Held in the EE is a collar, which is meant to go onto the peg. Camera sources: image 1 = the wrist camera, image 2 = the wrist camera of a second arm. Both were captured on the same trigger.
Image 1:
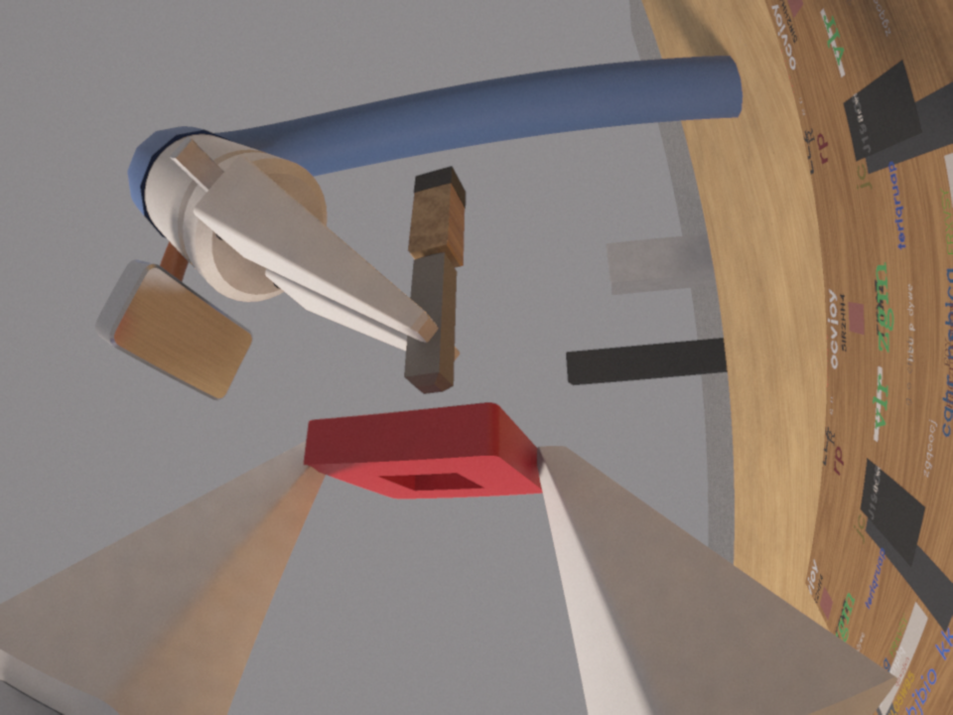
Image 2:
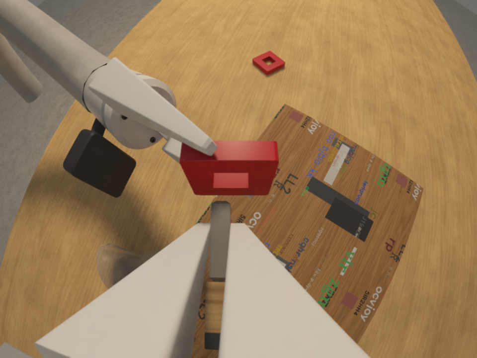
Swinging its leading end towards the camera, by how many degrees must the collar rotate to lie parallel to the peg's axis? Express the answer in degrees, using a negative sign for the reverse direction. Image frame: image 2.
0
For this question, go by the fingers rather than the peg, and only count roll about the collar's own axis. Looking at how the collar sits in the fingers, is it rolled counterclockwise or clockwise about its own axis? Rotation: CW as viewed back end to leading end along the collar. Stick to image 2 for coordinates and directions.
Counterclockwise
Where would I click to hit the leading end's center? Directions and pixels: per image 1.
(434, 440)
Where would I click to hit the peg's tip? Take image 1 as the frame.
(428, 389)
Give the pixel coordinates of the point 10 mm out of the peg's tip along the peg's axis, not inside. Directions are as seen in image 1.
(427, 429)
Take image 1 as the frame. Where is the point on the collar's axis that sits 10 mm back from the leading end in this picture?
(433, 481)
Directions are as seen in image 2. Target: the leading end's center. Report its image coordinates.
(230, 181)
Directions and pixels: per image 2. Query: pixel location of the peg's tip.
(221, 202)
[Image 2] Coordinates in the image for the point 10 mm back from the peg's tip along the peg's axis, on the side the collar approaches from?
(222, 183)
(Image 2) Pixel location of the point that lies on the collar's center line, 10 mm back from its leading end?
(230, 163)
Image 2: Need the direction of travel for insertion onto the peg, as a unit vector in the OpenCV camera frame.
[0.00, 0.92, -0.40]
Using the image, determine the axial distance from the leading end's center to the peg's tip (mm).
12
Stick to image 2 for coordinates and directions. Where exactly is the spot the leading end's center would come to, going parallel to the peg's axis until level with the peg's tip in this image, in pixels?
(229, 202)
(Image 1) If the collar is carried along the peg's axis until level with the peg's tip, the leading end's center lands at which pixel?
(436, 395)
